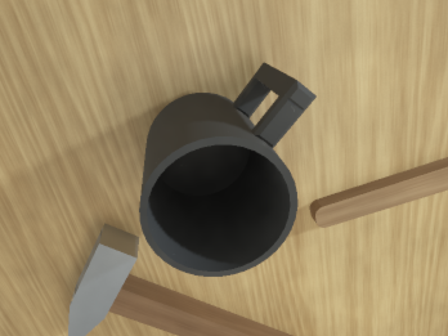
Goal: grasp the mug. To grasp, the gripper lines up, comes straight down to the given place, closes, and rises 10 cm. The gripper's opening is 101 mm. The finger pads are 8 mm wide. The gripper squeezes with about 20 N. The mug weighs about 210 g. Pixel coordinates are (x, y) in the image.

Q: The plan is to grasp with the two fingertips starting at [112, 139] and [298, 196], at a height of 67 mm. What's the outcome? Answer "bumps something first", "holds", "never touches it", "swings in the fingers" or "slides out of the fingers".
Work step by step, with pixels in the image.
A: Way in: clear.
The fingers overlap it by 26 mm from their tips.
Width at the pads: 71 mm
Once gripped, the pads press on it about 10° from head-on.
Weight: about 210 g
Center of mass: [213, 162], 4 mm horizontally from the middle of where it's gripped
The pads can hold that.
Answer: holds
